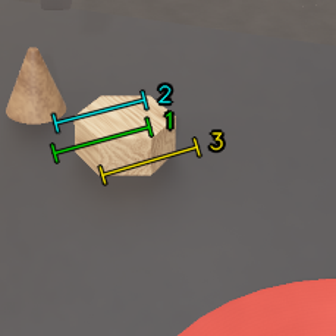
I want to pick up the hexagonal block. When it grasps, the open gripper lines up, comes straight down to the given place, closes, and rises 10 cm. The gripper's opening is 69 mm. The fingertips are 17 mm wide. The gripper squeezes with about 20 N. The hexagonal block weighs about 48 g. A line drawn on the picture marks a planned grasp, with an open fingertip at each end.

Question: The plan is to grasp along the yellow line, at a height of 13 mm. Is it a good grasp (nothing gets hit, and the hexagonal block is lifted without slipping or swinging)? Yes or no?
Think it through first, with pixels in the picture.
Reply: Open fingertips: (102, 175) and (196, 147)
Way in: clear.
The fingers overlap it by 14 mm from their tips.
They meet a corner or a slope.
That's too steep for friction to hold.
Answer: No
